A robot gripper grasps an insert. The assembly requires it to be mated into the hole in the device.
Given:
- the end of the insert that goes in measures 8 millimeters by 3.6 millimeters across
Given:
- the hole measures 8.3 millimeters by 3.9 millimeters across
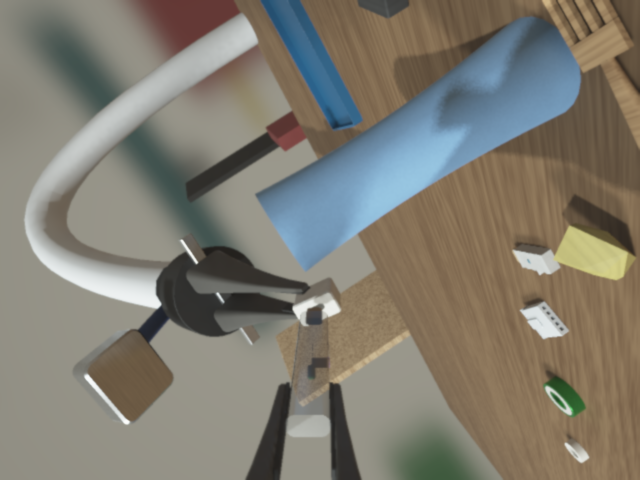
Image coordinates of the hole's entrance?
x=317, y=308
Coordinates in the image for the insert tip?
x=314, y=310
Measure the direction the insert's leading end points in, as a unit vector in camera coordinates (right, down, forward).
[0.01, -0.26, 0.97]
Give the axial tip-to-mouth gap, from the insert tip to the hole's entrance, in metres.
0.0055 m
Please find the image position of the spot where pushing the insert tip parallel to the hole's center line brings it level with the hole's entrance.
x=315, y=304
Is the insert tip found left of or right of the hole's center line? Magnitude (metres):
Left, 0.0012 m
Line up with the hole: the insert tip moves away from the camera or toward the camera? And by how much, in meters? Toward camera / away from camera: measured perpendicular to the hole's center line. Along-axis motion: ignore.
Away, 0.0020 m
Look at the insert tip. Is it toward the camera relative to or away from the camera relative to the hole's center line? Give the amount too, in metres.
Toward, 0.0020 m
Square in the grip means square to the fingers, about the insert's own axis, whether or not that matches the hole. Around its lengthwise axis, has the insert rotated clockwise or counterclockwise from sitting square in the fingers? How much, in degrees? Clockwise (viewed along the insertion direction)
0 deg
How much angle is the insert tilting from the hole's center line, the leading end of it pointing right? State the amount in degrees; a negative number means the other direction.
-1
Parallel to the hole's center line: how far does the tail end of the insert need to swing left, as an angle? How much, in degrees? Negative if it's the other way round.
1
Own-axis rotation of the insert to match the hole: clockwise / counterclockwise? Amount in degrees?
Counterclockwise, 27 deg
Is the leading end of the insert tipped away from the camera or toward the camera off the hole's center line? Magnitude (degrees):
Away, 5 deg
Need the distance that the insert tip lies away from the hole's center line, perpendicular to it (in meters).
0.0023 m
